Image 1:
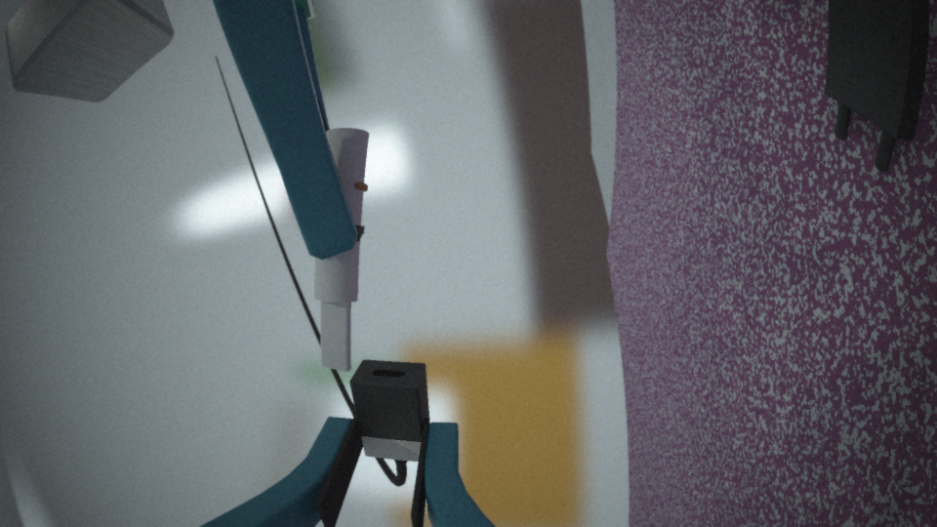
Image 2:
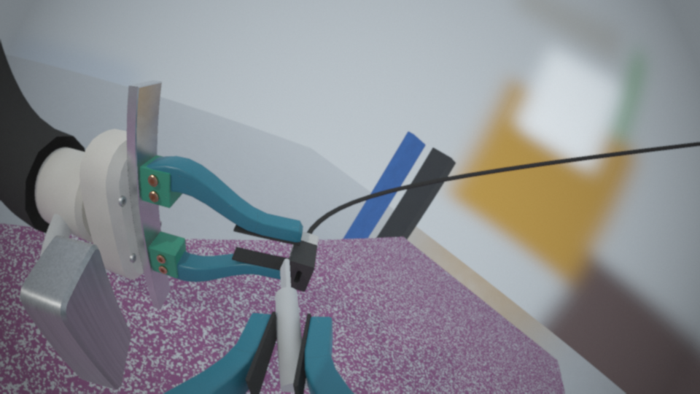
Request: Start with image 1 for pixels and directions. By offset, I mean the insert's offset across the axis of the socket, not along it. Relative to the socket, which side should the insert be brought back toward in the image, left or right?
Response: Right
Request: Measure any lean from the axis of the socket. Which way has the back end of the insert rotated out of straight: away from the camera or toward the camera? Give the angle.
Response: Away from the camera, 10°
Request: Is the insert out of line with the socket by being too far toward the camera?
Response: Yes
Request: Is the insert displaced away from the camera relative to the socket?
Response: No
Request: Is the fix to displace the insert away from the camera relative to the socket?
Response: Yes
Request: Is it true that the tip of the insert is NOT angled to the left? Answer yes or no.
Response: no
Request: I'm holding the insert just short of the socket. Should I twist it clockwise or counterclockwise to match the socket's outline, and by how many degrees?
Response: Counterclockwise, 6 degrees.
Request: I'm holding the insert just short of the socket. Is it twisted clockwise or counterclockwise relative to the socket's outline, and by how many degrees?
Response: Clockwise, 6 degrees.
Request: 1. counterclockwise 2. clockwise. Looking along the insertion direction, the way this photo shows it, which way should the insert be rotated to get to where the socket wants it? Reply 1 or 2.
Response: 1
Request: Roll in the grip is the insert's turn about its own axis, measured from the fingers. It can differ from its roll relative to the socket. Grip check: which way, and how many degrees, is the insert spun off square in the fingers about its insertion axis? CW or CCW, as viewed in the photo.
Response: CW 27°
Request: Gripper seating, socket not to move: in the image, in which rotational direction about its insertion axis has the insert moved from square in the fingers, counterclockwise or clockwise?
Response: Clockwise
